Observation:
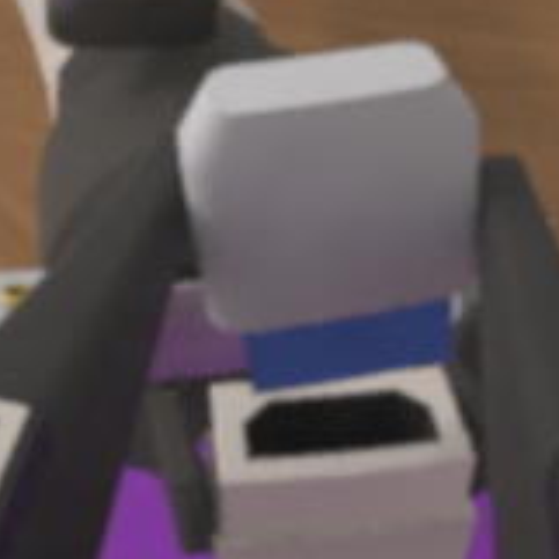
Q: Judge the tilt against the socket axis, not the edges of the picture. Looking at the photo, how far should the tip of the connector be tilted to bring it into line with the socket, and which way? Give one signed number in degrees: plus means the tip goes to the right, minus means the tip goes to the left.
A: -5.3°
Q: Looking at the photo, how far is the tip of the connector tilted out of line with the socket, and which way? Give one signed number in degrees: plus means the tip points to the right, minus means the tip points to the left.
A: 5.3°
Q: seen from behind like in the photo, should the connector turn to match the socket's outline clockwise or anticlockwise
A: clockwise
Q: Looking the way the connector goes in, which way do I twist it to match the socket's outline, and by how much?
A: Clockwise, 2.3°
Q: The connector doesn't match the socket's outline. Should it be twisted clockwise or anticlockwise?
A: clockwise
